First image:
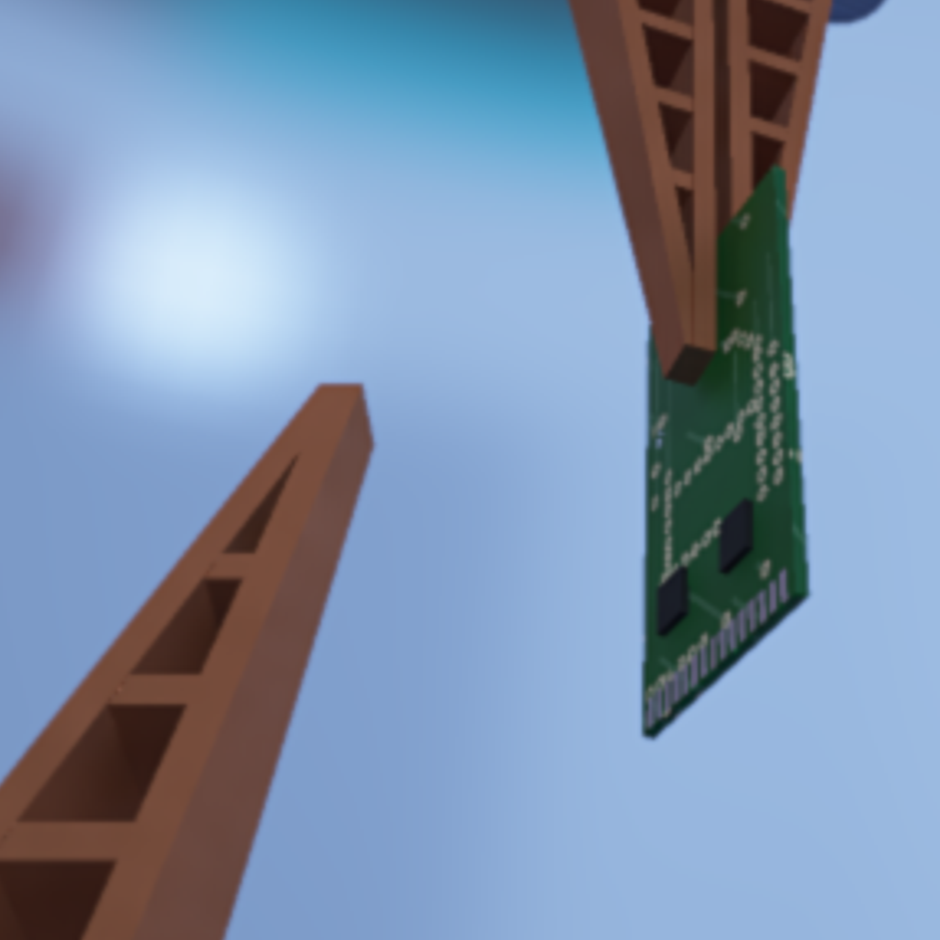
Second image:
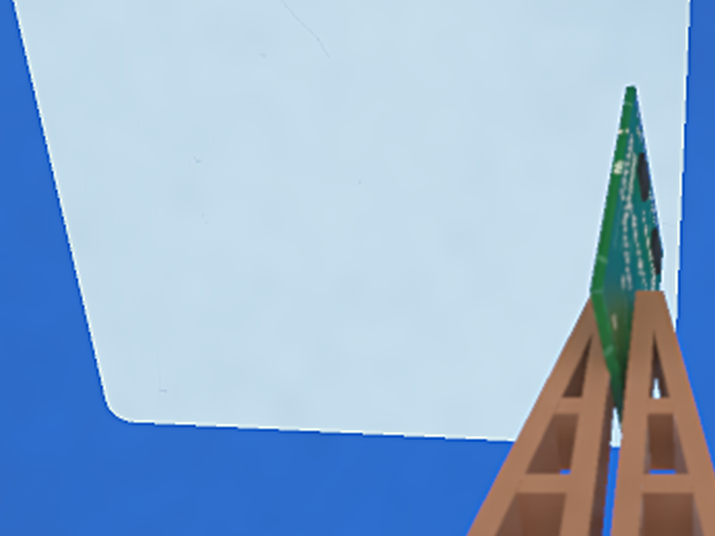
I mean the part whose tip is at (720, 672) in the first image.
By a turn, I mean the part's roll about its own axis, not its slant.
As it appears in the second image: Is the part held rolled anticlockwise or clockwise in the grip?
anticlockwise
